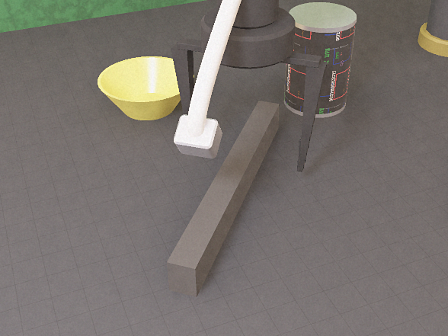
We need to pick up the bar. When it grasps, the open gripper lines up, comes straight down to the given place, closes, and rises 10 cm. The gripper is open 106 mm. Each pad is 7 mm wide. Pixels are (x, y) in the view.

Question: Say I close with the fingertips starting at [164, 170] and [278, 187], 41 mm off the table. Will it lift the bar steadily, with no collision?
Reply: No.
